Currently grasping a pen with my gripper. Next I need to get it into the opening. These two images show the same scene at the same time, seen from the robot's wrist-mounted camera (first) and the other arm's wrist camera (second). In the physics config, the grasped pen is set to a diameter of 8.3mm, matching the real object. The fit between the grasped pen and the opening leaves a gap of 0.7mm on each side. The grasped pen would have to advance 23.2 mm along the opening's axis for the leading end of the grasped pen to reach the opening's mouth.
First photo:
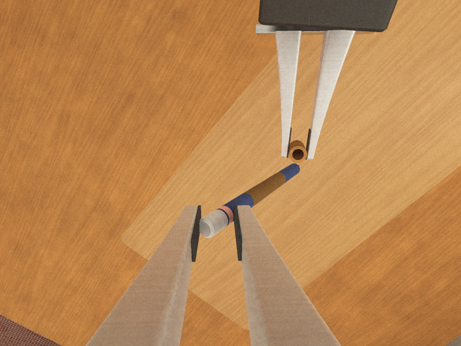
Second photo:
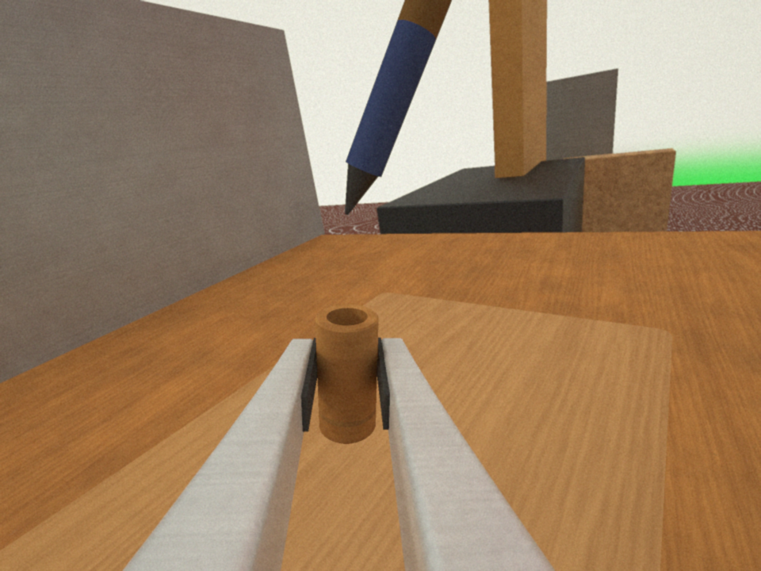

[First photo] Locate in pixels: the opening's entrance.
[298, 154]
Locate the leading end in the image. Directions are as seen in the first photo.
[298, 165]
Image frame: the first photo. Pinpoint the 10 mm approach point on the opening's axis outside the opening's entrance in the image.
[298, 157]
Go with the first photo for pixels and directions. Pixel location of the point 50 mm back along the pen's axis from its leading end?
[271, 184]
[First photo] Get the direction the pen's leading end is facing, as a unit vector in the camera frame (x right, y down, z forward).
[0.56, -0.24, 0.80]
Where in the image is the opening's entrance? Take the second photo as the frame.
[347, 316]
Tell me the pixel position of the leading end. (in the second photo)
[346, 214]
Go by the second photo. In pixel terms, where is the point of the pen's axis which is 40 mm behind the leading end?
[420, 20]
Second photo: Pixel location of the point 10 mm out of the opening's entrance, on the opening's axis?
[346, 276]
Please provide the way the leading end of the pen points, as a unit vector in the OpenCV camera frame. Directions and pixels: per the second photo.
[-0.38, 0.88, 0.29]
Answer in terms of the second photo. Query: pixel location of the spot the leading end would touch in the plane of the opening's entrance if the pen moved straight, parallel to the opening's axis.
[346, 309]
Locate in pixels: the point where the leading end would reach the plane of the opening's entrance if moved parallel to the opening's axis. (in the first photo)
[297, 158]
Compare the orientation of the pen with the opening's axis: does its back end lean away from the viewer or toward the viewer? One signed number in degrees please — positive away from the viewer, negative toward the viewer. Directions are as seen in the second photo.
0
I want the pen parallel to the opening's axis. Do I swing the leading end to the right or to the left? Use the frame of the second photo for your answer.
Right
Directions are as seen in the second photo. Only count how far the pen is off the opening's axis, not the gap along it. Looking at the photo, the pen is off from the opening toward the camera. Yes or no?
No
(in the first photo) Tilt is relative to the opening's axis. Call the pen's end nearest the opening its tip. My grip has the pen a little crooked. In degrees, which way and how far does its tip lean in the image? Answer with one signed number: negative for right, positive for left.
-21°
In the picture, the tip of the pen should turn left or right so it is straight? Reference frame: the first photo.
left
